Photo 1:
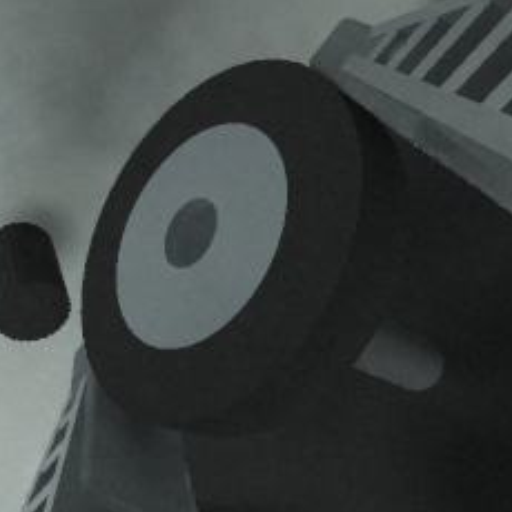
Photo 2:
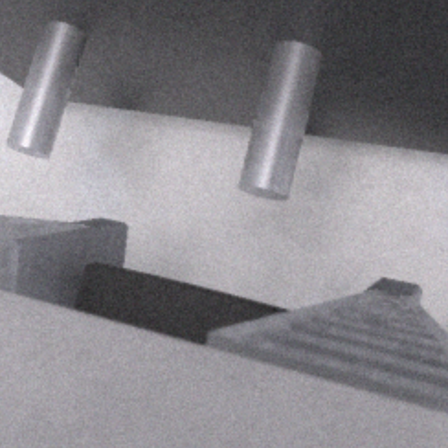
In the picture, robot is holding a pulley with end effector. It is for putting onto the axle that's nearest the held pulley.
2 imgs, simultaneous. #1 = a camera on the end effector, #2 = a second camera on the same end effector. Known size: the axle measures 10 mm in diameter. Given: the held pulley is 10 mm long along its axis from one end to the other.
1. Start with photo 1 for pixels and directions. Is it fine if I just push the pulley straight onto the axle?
No. Move the pulley 4.1 mm toward the bottom of the picture and 1.4 mm toward the viewer. Then guide it straight on.
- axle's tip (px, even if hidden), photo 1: (320, 321)
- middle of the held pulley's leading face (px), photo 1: (238, 255)
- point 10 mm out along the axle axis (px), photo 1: (280, 304)
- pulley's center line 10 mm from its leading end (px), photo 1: (190, 233)
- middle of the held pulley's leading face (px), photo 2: (225, 298)
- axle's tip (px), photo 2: (262, 193)
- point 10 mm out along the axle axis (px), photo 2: (249, 243)
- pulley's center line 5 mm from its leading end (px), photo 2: (218, 324)
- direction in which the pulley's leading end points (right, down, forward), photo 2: [0.25, -0.95, 0.17]
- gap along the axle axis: 21.1 mm
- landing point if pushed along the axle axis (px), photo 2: (251, 194)
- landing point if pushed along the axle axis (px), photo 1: (324, 296)
